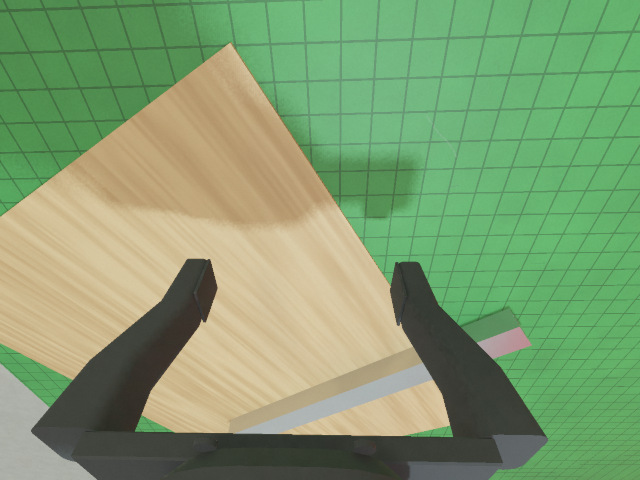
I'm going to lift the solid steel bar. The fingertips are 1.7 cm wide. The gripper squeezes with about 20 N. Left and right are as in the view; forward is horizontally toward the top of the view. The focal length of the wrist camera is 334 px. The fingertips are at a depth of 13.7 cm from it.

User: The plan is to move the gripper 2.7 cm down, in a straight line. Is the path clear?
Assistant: Yes.

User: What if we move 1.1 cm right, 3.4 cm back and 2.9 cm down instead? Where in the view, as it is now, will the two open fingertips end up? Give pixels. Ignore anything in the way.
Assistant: [260, 281] and [395, 283]
